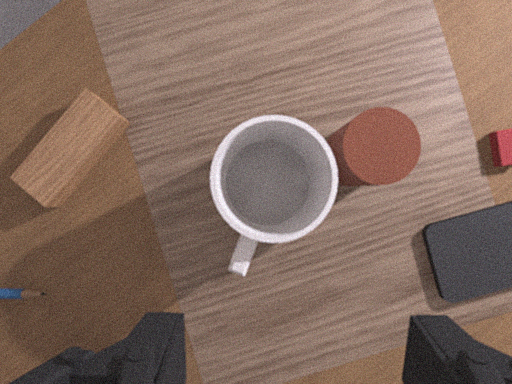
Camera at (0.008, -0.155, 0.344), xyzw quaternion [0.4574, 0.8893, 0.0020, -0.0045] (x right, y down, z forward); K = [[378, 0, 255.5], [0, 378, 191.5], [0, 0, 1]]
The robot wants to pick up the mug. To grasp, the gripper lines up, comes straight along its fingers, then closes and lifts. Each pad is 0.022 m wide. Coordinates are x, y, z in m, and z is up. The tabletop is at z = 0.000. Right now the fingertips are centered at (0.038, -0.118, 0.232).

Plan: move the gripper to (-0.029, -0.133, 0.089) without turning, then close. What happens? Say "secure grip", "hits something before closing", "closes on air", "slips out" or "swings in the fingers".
secure grip
